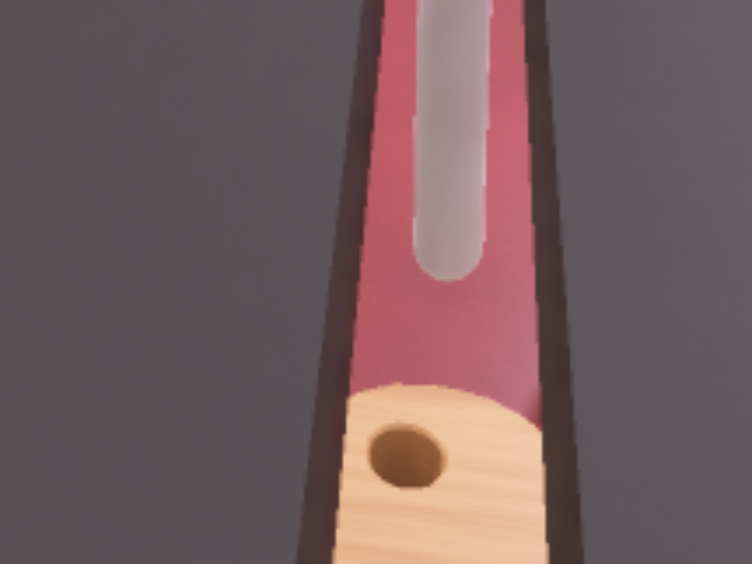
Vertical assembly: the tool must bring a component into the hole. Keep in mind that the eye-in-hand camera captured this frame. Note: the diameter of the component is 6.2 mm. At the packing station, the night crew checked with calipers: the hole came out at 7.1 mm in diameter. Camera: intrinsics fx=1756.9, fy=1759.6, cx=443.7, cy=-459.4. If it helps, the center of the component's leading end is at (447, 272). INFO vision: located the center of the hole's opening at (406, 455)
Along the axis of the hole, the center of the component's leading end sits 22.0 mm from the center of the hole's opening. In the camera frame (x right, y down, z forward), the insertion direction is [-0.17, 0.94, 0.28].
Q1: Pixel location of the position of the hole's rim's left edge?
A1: (369, 446)
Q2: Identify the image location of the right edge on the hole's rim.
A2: (443, 464)
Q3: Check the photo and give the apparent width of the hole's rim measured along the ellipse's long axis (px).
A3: 76 px
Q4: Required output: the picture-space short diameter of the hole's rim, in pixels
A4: 58 px
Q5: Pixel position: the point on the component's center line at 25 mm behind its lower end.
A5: (453, 24)
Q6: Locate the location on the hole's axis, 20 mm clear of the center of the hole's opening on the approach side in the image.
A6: (442, 278)
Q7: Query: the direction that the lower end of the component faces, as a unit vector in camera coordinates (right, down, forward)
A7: [-0.02, 0.96, 0.29]
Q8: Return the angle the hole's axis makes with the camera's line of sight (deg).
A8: 47 degrees
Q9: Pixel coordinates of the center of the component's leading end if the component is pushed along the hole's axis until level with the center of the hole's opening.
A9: (407, 469)
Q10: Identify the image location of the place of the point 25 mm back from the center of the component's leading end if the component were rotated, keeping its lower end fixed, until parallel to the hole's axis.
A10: (497, 28)
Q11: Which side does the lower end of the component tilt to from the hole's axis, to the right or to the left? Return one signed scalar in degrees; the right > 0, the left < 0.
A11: +9
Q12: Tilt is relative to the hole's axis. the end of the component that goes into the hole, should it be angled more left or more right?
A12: left
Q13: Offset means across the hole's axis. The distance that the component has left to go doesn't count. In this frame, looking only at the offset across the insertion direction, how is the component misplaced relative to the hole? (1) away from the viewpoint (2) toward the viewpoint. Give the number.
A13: 2
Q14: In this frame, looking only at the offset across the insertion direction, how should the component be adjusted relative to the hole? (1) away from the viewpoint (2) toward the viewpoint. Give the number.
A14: 1
